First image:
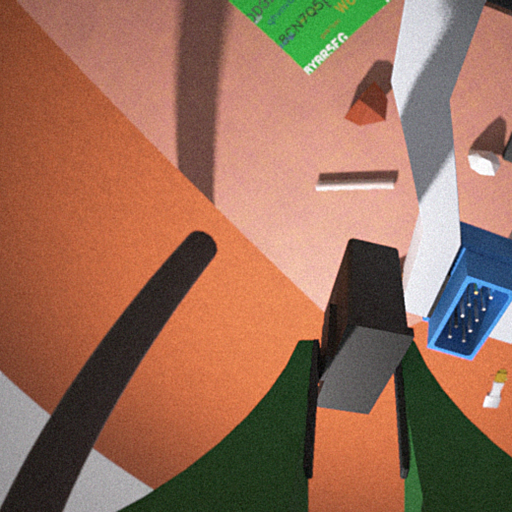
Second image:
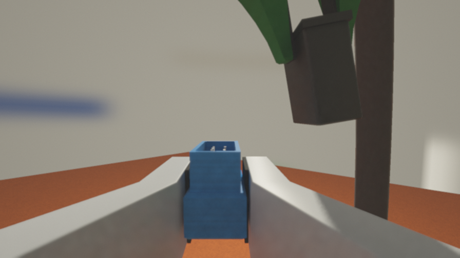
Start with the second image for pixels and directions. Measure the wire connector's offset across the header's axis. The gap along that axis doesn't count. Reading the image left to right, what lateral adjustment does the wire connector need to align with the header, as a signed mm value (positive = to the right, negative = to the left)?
-31.7 mm
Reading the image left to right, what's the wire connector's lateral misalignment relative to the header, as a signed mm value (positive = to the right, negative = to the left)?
+31.7 mm
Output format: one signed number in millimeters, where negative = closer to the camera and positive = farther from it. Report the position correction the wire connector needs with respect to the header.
2.6
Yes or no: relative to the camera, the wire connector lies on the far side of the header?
No
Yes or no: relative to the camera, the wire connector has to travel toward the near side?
No
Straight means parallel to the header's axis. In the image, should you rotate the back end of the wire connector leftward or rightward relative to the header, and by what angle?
Rightward, 10°
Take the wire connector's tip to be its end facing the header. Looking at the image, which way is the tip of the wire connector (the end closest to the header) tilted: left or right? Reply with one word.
right
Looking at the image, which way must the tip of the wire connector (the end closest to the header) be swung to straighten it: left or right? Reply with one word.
left
